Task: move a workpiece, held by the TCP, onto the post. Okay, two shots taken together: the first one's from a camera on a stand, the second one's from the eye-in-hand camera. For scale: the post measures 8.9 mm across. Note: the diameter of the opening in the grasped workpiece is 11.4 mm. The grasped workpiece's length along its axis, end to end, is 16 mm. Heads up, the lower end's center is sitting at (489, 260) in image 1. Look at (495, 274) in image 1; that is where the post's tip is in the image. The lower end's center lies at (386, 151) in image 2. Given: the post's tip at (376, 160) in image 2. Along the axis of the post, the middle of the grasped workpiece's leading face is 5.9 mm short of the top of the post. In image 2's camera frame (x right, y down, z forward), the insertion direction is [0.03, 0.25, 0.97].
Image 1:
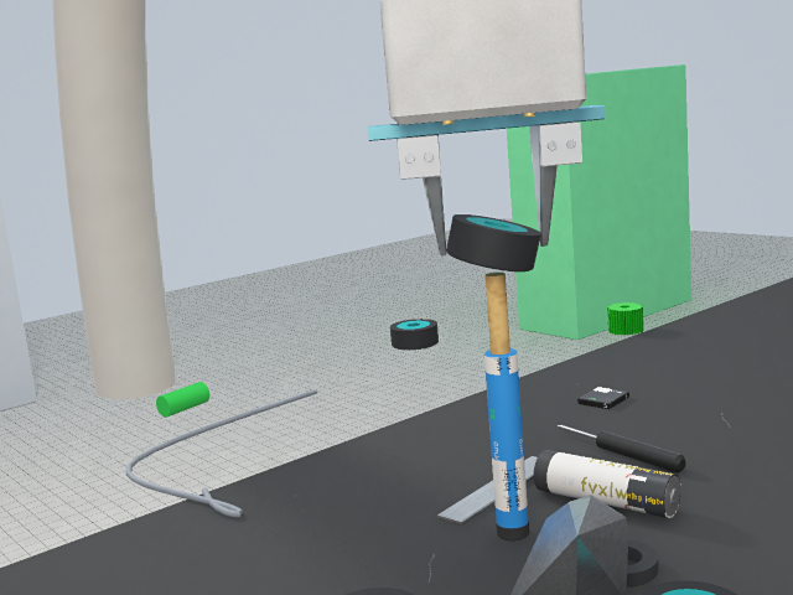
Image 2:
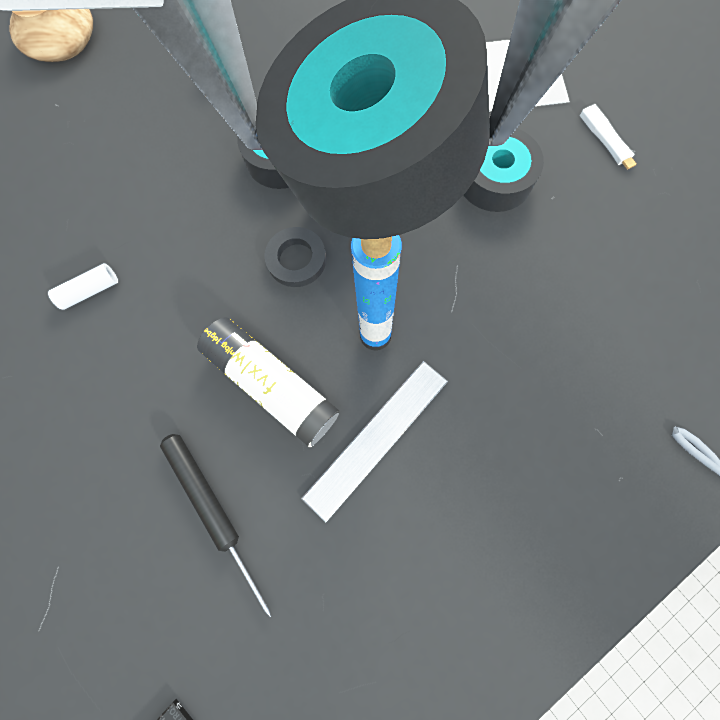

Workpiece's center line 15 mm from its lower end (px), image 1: (496, 227)
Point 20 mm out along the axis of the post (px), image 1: (492, 229)
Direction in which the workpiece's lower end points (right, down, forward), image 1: [-0.18, 0.96, 0.23]
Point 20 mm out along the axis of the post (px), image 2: (377, 79)
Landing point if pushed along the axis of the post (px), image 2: (385, 171)
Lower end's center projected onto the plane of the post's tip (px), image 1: (490, 273)

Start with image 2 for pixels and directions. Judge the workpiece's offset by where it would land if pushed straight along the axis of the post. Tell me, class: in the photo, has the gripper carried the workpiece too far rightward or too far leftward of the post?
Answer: It has carried it too far rightward.

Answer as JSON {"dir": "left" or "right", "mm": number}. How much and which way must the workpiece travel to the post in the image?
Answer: {"dir": "left", "mm": 1.9}

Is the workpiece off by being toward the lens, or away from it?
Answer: Toward the lens, 2.7 mm.

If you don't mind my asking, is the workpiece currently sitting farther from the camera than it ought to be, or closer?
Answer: closer

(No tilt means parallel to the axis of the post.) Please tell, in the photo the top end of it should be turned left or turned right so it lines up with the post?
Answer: right

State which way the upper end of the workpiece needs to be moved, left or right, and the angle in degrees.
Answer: Right, 16 degrees
